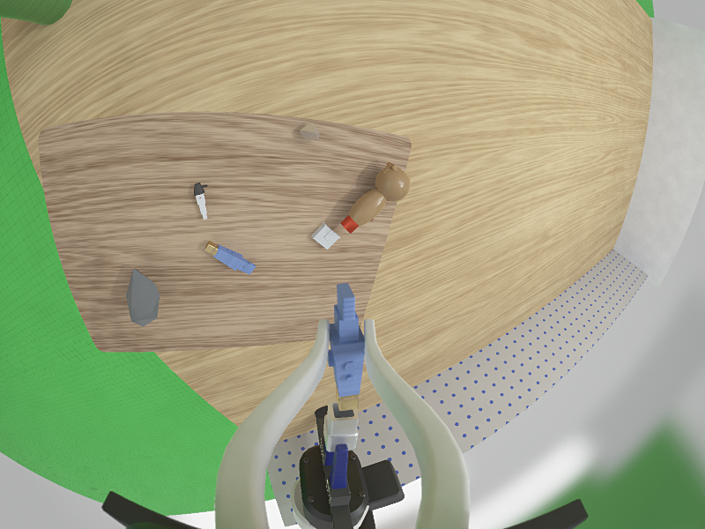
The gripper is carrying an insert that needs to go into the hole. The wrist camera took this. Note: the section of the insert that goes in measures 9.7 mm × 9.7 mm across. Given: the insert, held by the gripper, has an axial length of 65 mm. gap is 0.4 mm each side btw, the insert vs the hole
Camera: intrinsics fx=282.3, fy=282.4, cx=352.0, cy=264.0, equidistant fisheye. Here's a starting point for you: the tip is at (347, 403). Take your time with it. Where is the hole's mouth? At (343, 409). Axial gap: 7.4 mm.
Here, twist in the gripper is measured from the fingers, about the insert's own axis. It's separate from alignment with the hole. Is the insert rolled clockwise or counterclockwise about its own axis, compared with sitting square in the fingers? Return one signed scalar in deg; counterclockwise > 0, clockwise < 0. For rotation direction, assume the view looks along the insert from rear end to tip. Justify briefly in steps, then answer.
Across its tip, its midline runs from (338, 404) to (356, 401)
Square in the fingers, that would run from (338, 403) to (356, 403)
So it's rolled about 12° counterclockwise
Answer: 12

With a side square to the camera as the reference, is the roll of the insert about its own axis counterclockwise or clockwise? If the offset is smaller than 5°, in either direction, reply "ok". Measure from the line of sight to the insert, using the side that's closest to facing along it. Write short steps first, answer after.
Across its tip, its midline runs from (338, 404) to (356, 401)
Square to the camera, that would run from (338, 403) to (356, 403)
So it's rolled about 11° counterclockwise
Answer: counterclockwise

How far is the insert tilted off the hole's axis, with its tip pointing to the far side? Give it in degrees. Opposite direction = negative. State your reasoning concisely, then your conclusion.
Tip at (347, 403)
50 mm back along its center line: (345, 322)
If it were straight, that would be at (358, 323)
The difference has a component of 0.1 px to the far side
At about 1.3 px/mm, that's 0.1 / 1.3 = 0.1 mm
Its rear end leans asin(0.1 / 50) = 0° that way
Answer: 0

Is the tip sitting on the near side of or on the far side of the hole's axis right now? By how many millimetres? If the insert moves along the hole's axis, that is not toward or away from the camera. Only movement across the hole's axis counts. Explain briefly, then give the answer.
Tip at (347, 403), hole at (343, 409)
Gap along the axis ≈ 7.4 mm
Pushed straight in, it lands at (345, 412)
Its miss has a component of 1.9 px to the near side
Scale that way ≈ 1.4 px/mm
Offset = 1.9 / 1.4 = 1.4 mm
Answer: 1.4 mm to the near side

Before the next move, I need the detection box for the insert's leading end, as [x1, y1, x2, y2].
[336, 395, 358, 411]

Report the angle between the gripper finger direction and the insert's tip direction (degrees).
90

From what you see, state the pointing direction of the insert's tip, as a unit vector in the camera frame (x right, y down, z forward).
[0.00, 0.94, 0.35]

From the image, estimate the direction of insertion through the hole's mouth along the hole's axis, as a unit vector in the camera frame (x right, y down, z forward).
[-0.10, 0.93, 0.36]

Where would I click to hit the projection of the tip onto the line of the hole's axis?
(344, 401)
